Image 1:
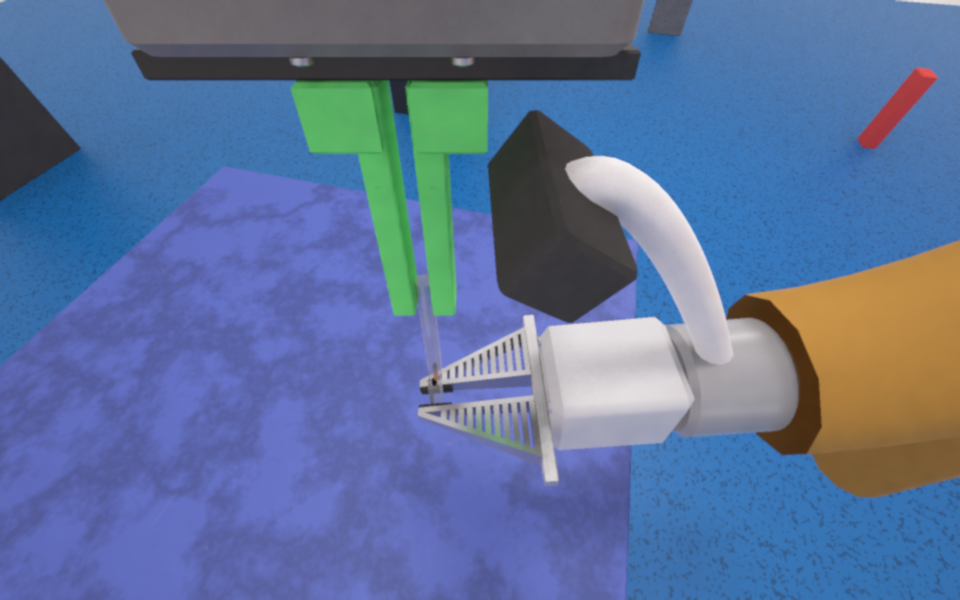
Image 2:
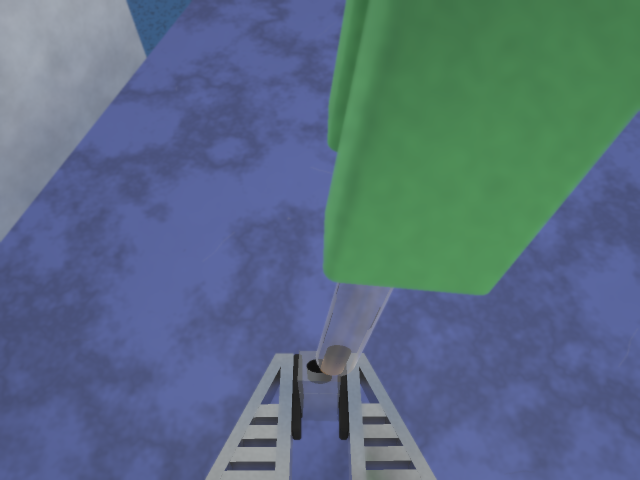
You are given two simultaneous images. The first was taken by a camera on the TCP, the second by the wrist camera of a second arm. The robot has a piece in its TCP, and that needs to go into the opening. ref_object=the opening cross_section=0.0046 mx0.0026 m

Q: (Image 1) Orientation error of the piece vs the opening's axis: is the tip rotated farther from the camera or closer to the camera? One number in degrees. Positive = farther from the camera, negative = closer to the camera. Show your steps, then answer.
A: Tip at (436, 377)
50 mm back along its center line: (426, 301)
If it were straight, that would be at (425, 314)
The difference has a component of 13.0 px farther from the camera
At about 2.1 px/mm, that's 13.0 / 2.1 = 6.2 mm
Its back end leans asin(6.2 / 50) = 7° that way, so its tip points closer to the camera
Answer: -7
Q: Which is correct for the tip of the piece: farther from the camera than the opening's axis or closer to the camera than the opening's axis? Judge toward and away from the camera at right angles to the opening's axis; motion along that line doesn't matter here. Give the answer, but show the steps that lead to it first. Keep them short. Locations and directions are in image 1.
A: Image 1: tip at (436, 377), opening at (434, 381)
Image 2: tip at (331, 370), opening at (319, 366)
Let g be the gap along the axis, d the offset away from image 1's camera, and s the offset to the right in image 1
s ≈ 1.3 mm
In image 1 it looks 1.9 mm out along the axis: 0.46 g + 0.89 d - 0.01 s = 1.9
In image 2 it looks 2.1 mm across the axis (right is positive): 0.99 d + 0.17 s = 2.1
Solving: g = 0.5 mm, d = 1.9 mm
Answer: Farther
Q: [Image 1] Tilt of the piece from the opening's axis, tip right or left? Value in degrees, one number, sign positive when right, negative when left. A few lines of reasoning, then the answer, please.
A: Tip at (436, 377)
50 mm back along its center line: (426, 301)
If it were straight, that would be at (425, 314)
The difference has a component of 2.6 px right
At about 2.68 px/mm, that's 2.6 / 2.68 = 1.0 mm
Its back end leans asin(1.0 / 50) = 1° that way, so its tip points left
Answer: -1
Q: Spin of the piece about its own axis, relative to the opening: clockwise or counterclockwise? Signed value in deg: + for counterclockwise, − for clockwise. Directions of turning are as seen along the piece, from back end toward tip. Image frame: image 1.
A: 0
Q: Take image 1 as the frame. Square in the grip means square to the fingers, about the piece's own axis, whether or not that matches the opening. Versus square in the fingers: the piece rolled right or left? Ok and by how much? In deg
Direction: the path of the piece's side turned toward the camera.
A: 0°
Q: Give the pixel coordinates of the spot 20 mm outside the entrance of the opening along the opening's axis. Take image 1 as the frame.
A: (430, 360)
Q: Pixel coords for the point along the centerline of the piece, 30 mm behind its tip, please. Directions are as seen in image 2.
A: (363, 287)
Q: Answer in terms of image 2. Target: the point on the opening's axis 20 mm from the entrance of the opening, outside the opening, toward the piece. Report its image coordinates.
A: (318, 316)
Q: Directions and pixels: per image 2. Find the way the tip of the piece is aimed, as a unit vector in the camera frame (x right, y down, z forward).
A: [-0.12, 0.56, 0.82]
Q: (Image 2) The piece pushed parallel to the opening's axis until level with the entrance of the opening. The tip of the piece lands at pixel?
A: (331, 370)
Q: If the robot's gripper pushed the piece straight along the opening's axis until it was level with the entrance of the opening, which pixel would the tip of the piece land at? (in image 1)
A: (436, 377)
